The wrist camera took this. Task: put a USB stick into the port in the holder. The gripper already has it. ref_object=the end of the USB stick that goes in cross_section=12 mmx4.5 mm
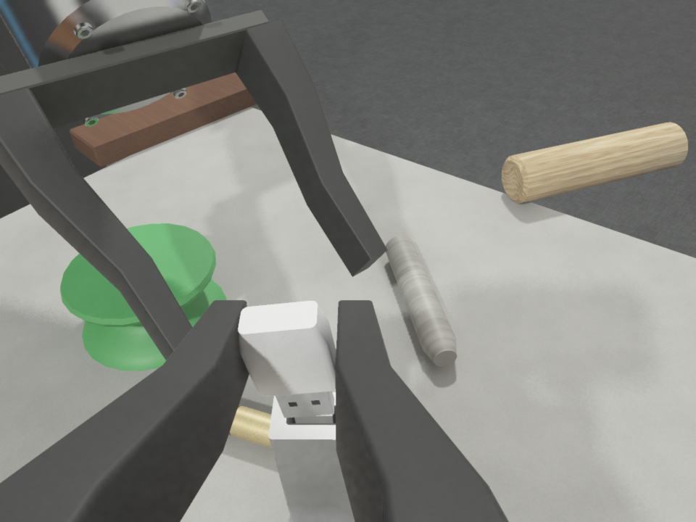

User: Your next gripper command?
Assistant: Tilt the USB stick's tail end 5° to the right, pivoting on its tip. Move the USB stick 0.6 mm to the right and 3.0 mm away from the viewer. Then slide it straight in.
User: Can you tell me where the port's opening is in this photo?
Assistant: [312, 414]
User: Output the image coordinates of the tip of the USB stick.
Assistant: [309, 408]
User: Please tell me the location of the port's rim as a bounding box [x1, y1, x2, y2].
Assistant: [287, 406, 337, 423]
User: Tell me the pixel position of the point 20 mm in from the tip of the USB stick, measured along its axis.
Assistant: [292, 357]
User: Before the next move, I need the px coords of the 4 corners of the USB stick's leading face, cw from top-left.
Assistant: [285, 402], [334, 398], [334, 414], [283, 418]
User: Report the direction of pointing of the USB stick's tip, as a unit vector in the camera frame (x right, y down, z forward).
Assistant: [0.14, 0.71, 0.69]
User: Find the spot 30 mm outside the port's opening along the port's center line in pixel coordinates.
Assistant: [300, 339]
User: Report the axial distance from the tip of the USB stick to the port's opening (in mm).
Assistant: 8.0
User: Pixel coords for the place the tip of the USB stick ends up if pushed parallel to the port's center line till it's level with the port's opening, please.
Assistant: [312, 426]
